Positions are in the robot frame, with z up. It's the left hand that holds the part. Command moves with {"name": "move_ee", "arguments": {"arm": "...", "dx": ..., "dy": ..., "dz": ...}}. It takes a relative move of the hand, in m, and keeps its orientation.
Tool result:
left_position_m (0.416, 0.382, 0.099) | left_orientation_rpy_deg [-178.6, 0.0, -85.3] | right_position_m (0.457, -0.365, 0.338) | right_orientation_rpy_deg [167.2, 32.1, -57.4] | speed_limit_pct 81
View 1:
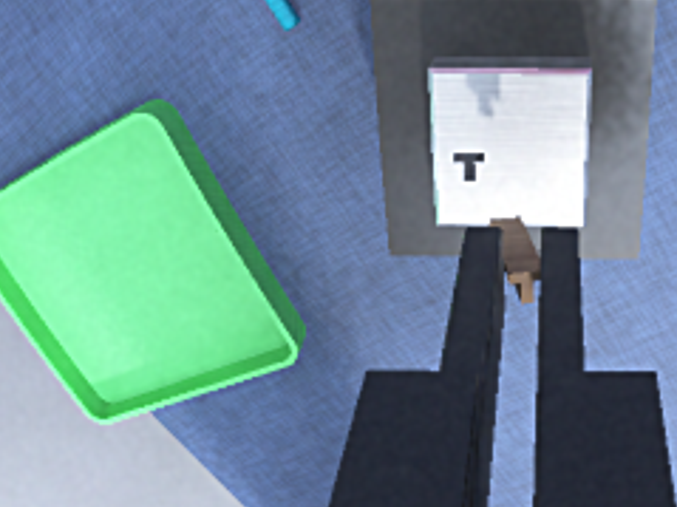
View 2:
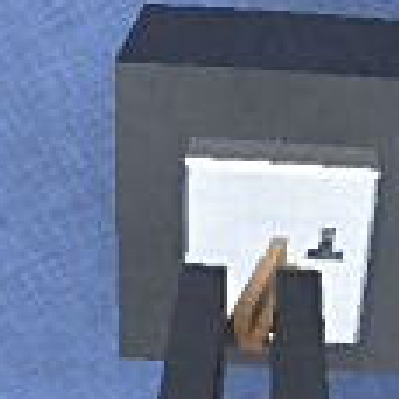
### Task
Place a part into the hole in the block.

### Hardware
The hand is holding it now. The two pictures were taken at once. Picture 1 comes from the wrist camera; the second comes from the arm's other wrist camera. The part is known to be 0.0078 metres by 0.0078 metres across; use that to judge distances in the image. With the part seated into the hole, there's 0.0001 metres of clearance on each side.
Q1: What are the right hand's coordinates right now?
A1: (0.457, -0.365, 0.338)
